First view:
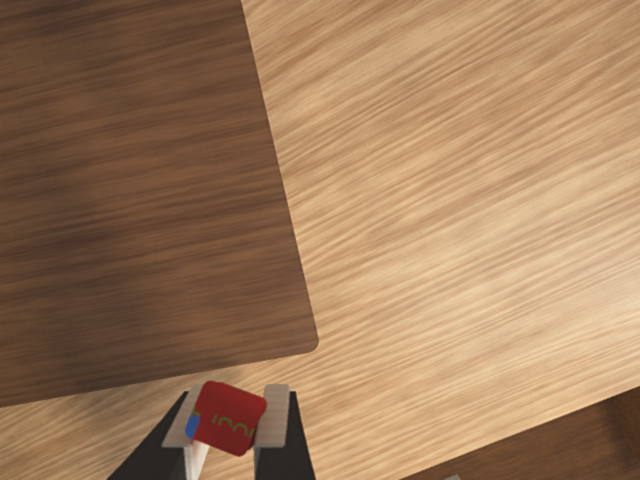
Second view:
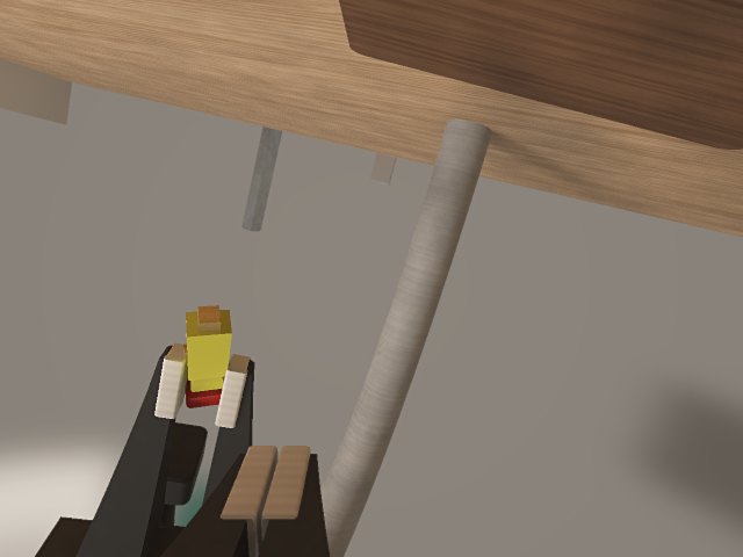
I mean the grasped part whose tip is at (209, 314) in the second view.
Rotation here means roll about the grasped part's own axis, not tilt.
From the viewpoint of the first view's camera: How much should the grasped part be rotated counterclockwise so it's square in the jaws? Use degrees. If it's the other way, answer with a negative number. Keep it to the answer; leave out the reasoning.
18.6
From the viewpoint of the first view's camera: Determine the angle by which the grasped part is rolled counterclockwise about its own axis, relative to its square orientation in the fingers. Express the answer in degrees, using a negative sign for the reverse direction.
-18.6
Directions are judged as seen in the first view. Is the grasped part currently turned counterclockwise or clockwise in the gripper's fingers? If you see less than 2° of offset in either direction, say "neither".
Clockwise
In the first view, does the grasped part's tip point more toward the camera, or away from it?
Away
